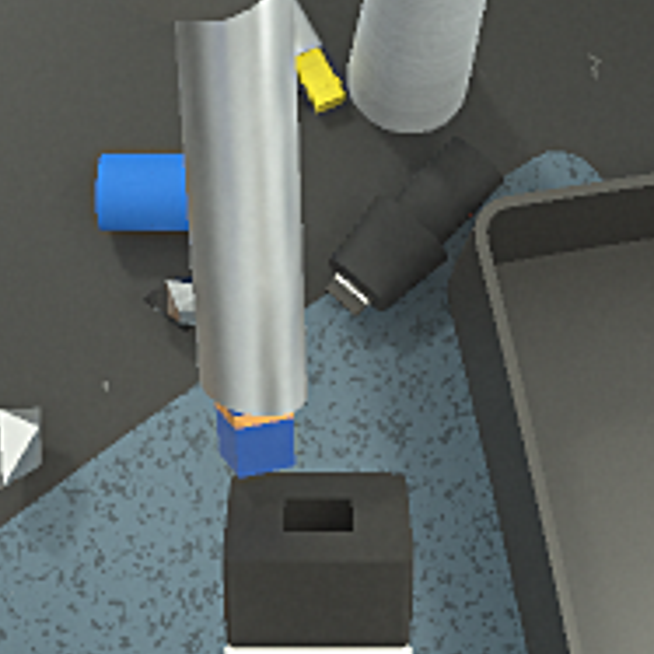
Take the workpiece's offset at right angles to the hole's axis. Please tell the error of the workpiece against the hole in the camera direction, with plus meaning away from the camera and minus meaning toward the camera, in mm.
+3 mm
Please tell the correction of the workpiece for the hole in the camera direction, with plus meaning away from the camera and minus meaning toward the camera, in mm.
-3 mm
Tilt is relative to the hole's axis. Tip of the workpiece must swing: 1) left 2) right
1
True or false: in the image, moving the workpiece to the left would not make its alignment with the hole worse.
False
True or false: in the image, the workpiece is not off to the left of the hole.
False
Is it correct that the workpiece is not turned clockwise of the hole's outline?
Yes
